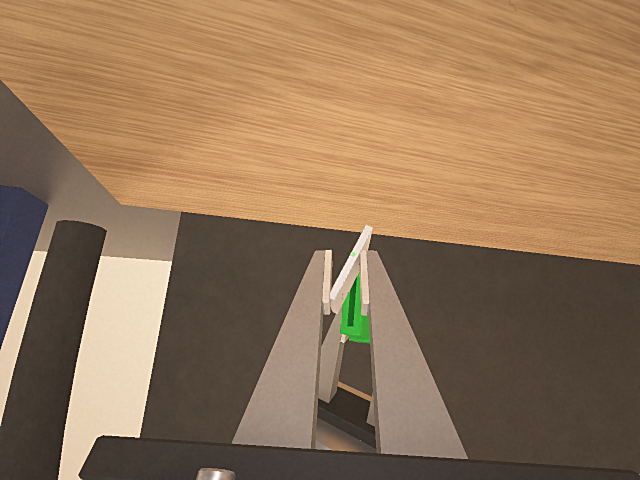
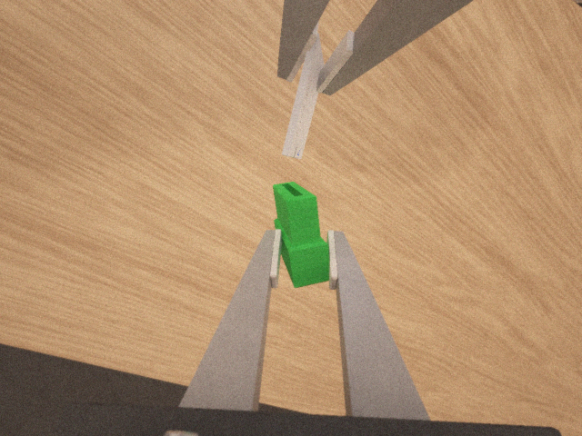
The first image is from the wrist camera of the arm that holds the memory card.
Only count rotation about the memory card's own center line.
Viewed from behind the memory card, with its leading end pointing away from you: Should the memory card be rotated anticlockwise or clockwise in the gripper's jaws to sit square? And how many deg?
27° anticlockwise
